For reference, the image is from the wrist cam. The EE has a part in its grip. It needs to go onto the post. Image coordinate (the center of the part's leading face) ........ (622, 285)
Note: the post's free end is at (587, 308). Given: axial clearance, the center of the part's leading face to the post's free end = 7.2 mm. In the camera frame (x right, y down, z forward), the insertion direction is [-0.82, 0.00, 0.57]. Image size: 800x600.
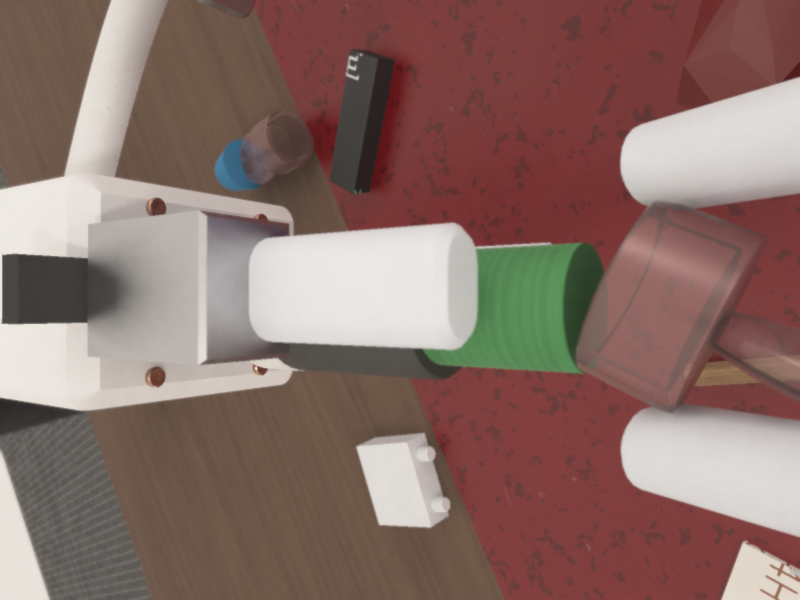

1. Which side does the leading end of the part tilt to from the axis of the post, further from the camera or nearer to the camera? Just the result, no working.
Nearer

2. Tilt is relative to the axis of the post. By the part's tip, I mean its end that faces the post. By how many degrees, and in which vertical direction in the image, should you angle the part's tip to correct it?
25° down

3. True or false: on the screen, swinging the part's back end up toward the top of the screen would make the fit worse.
False

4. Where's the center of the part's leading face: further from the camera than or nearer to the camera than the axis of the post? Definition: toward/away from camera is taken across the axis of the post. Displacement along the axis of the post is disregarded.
Nearer

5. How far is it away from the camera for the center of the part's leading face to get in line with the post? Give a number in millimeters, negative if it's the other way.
3.8

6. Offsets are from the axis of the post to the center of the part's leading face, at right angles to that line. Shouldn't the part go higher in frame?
No

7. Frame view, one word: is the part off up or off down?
up

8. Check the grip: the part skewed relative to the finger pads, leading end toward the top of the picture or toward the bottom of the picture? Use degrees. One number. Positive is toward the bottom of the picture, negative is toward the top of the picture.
-25
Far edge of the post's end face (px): (608, 307)
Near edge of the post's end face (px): (562, 309)
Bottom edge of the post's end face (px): (587, 373)
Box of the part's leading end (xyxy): [575, 197, 666, 368]
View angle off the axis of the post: 71°
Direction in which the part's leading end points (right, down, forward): [-0.78, -0.42, 0.46]
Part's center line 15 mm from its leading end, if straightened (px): (722, 283)
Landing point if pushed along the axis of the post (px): (579, 286)
